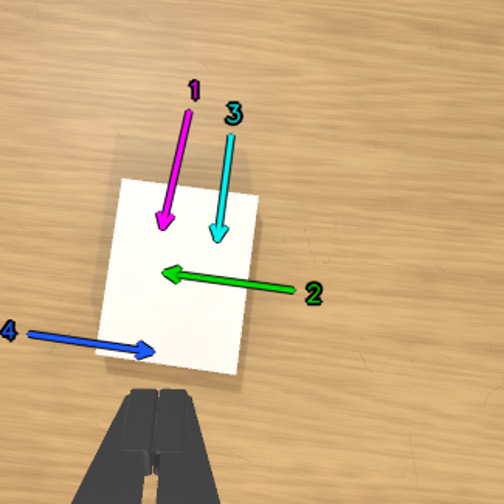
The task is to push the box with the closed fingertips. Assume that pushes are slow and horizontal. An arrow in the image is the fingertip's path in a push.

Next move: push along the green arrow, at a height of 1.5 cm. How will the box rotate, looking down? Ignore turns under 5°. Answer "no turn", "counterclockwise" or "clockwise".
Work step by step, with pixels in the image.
The push goes from (292, 290) to (165, 272).
In the image, it goes mostly left.
The center of mass is at (178, 275).
The push's line passes through the center of mass.
Pushing left, through the center of mass, slides it with almost no turn.
Answer: no turn
